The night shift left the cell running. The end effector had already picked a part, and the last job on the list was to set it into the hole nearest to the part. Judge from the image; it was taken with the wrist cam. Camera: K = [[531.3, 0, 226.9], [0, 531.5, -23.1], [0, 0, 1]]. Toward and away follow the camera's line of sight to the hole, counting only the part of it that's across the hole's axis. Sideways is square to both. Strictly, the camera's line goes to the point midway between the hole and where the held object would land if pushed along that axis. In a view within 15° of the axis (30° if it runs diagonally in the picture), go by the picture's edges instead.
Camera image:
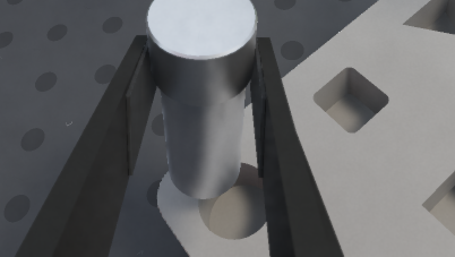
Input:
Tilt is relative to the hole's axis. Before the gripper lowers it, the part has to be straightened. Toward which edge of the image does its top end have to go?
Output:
Left
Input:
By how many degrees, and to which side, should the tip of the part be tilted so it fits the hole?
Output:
12.1° to the right
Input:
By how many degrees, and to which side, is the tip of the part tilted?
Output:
12.1° to the left
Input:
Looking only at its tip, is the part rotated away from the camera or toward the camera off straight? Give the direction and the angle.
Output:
Toward the camera, 1.6°
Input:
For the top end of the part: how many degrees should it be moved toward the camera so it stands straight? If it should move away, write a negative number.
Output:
+1.6°
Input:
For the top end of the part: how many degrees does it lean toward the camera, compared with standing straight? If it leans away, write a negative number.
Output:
-1.6°
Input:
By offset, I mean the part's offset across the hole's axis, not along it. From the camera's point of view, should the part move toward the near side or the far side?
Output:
Toward the near side.
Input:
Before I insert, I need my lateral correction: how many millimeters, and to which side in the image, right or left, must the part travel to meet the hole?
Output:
4.1 mm, right
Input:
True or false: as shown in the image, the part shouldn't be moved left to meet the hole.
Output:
True
